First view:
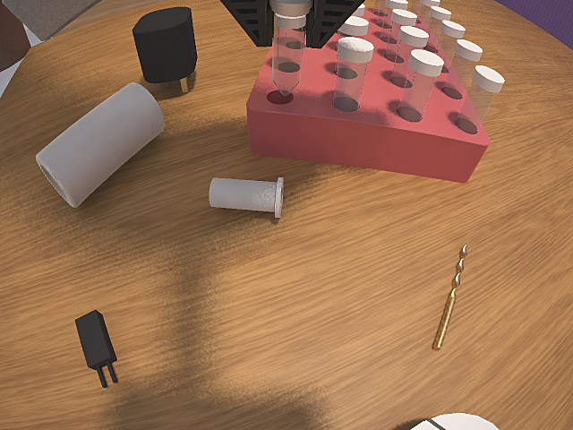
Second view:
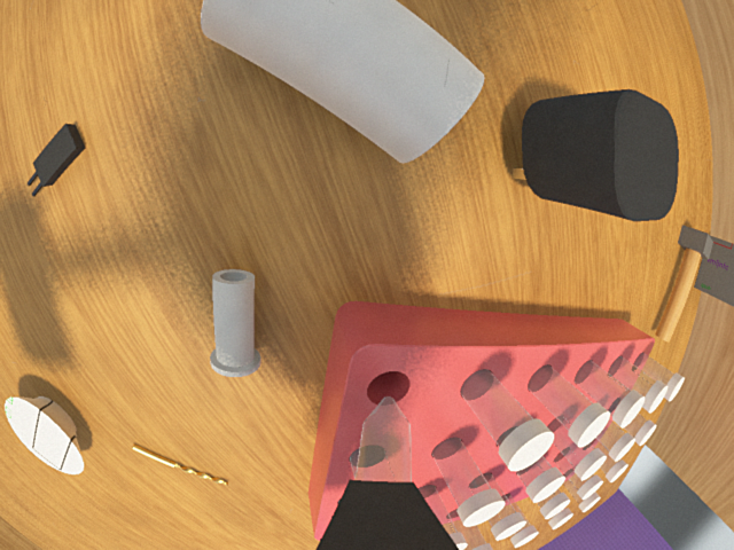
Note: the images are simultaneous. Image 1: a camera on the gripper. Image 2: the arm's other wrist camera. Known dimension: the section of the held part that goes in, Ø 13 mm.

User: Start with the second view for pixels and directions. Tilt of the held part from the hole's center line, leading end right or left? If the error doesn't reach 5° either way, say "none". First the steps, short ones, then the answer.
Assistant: Leading end at [388, 400]
20 mm back along its center line: [385, 451]
If it were straight, that would be at [409, 449]
The difference has a component of 23.1 px left
At about 3.96 px/mm, that's 23.1 / 3.96 = 5.8 mm
Its back end leans asin(5.8 / 20) = 17° that way, so its leading end points right
So: right

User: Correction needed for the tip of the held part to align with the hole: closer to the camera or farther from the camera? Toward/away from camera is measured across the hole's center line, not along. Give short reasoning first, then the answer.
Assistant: The second view: leading end at [388, 400], hole at [388, 389]
The first view: leading end at [285, 93], hole at [280, 96]
Let g be the gap along the axis, d the offset away from the second view's camera, and s the offset to the right in the second view
s ≈ -1.5 mm
In the second view it looks 3.1 mm out along the axis: 0.69 g + 0.73 d + 0.01 s = 3.1
In the first view it looks 2.5 mm across the axis (right is positive): 0.93 d - 0.38 s = 2.5
Solving: g = 2.3 mm, d = 2.1 mm
So: closer

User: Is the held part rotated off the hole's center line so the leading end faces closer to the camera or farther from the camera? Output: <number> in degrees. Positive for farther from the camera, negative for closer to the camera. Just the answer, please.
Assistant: 6

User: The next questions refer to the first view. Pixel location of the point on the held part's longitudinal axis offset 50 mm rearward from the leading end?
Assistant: [290, 13]

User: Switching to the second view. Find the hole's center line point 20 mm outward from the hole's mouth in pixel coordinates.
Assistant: [410, 436]

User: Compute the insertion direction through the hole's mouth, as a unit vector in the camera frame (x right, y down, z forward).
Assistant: [-0.22, -0.33, 0.92]

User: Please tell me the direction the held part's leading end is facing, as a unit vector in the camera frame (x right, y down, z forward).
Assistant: [0.09, -0.33, 0.94]

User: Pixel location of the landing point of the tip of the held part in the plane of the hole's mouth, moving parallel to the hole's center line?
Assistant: [386, 395]

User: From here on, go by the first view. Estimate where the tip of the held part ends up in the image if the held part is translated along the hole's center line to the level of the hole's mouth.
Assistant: [285, 97]

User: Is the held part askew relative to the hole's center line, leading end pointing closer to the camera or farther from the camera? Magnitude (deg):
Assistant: farther, 18°
